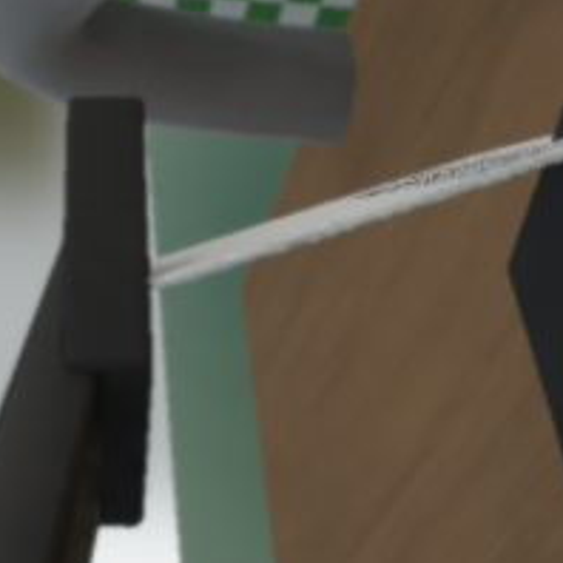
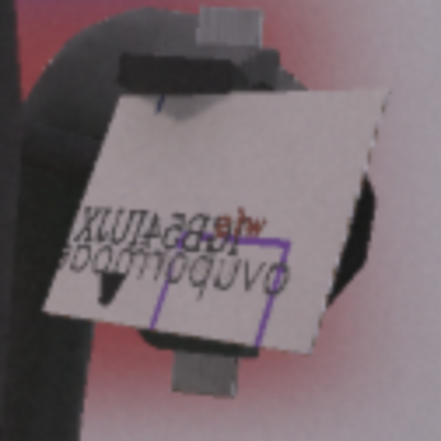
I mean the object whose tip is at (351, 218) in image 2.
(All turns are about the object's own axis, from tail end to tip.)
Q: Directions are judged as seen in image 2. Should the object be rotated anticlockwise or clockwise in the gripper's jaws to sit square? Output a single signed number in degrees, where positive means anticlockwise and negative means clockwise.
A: 18.4
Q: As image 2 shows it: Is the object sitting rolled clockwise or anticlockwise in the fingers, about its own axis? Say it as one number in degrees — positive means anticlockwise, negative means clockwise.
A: -18.4
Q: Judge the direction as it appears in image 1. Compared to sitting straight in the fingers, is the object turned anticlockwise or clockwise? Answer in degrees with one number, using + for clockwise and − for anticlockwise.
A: -18.4
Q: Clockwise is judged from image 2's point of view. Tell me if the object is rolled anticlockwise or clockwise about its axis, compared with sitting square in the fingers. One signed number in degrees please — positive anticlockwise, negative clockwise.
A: -18.4
